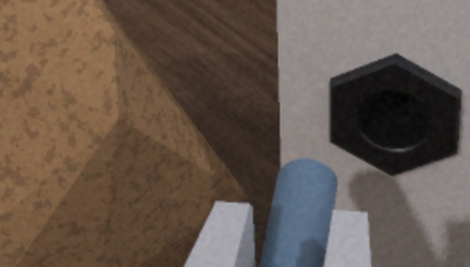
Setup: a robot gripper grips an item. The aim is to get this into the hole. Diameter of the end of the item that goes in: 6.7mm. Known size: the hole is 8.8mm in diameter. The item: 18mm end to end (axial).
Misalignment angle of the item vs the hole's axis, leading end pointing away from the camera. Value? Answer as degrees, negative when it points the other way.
-2

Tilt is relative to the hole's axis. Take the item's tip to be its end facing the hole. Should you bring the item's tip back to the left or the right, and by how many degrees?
The right, 2°

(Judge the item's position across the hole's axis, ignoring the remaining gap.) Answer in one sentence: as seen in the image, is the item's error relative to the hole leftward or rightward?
Its error is leftward.

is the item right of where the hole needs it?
no
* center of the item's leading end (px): [307, 181]
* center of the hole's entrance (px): [393, 121]
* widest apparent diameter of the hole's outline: 74 px
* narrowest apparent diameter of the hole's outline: 58 px
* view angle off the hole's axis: 40 degrees
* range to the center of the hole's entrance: 15.1 cm
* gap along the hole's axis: 0.0130 m
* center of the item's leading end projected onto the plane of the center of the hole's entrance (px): [325, 105]
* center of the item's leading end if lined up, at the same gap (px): [381, 198]
